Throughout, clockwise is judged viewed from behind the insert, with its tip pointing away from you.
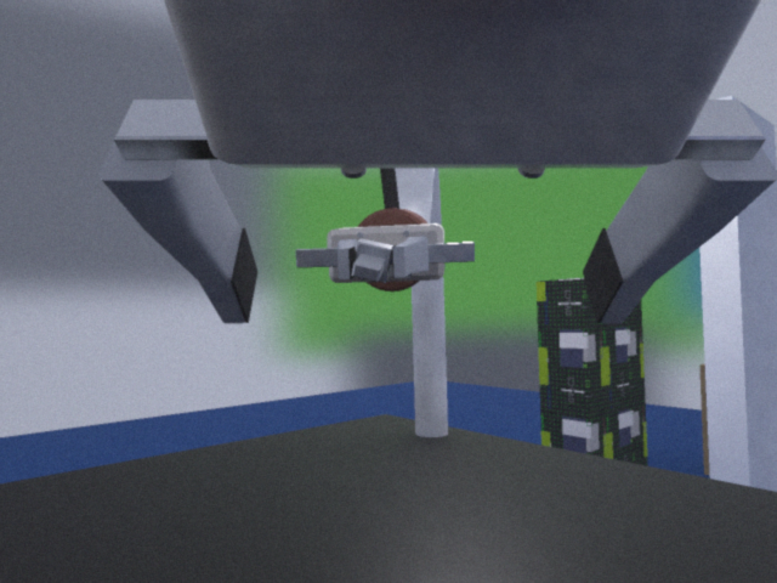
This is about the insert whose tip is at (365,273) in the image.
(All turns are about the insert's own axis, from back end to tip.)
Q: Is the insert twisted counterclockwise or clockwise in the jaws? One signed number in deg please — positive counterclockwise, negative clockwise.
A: 15
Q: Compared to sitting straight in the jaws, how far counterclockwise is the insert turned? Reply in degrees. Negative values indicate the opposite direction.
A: 15
